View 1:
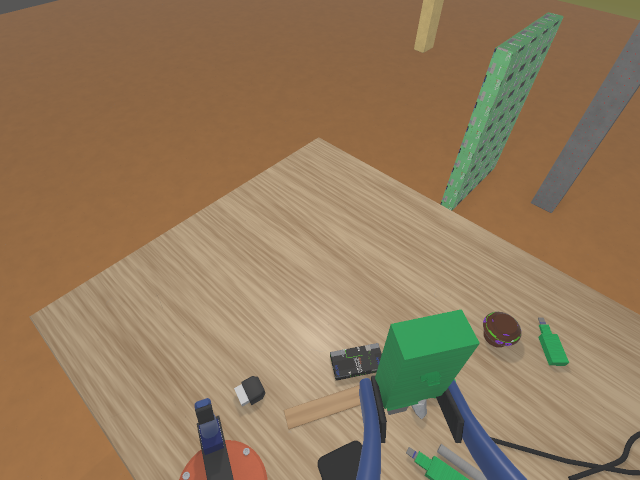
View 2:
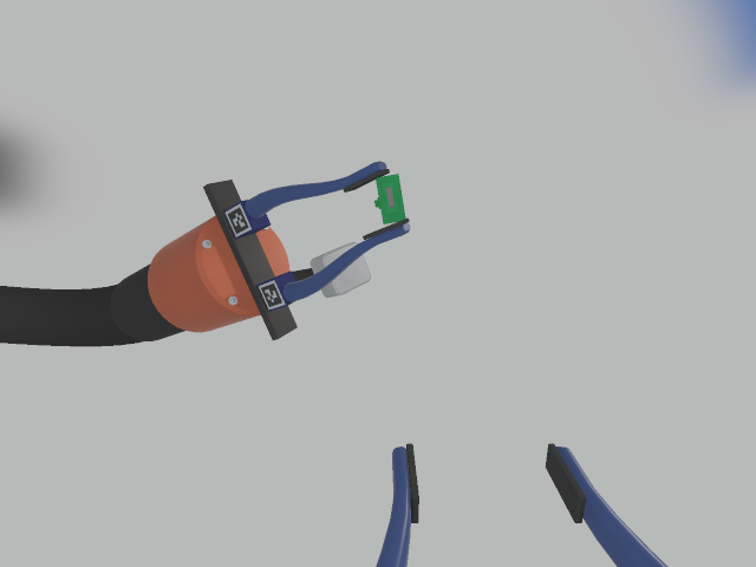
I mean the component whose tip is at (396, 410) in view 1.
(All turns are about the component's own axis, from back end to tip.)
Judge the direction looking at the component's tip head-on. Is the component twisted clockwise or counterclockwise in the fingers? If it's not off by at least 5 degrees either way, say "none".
Clockwise

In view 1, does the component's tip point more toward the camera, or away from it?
Away
